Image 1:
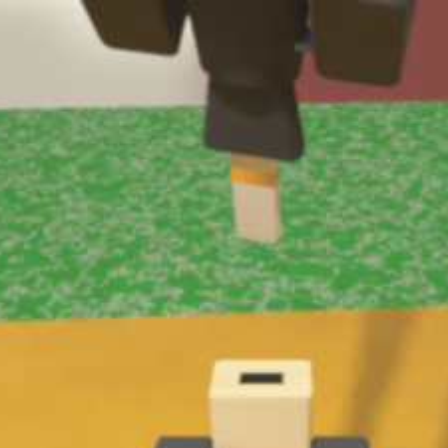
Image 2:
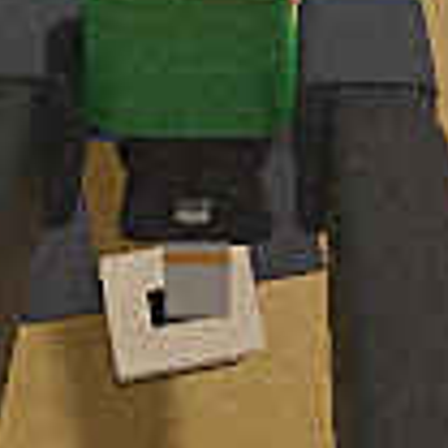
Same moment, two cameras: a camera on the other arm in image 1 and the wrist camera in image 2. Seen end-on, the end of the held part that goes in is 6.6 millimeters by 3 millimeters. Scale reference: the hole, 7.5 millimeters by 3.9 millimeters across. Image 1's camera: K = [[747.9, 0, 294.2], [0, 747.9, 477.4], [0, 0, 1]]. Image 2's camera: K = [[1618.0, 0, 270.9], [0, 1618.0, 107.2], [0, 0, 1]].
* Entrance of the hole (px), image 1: (261, 378)
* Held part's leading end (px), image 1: (258, 234)
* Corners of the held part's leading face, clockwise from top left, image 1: (241, 225), (280, 231), (276, 244), (237, 237)
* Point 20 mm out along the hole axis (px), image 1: (258, 270)
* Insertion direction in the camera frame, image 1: [0.00, 0.82, 0.58]
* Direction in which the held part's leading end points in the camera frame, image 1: [0.00, 0.50, 0.86]
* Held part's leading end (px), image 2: (198, 305)
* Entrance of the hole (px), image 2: (182, 303)
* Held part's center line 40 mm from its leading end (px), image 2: (190, 73)
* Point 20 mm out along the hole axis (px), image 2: (192, 286)
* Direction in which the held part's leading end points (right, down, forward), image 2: [-0.02, 0.59, 0.81]
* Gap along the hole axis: 25 mm
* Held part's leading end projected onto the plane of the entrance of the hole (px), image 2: (185, 324)
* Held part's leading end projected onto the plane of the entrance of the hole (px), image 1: (262, 372)

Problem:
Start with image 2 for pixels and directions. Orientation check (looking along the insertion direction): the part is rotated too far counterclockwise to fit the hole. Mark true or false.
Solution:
False

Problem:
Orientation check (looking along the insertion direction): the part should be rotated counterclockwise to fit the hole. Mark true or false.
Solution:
True

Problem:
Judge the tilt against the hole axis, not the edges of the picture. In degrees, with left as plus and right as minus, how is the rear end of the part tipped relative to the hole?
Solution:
+5°

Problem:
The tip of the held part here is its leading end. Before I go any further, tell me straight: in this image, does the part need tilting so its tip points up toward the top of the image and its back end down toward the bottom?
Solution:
Yes

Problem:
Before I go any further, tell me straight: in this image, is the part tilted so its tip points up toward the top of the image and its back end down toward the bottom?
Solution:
No

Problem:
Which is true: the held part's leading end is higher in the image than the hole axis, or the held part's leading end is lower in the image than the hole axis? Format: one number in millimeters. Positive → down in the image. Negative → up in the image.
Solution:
2

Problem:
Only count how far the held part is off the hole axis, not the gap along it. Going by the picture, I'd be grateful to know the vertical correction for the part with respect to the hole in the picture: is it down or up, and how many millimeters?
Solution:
Up, 2 mm
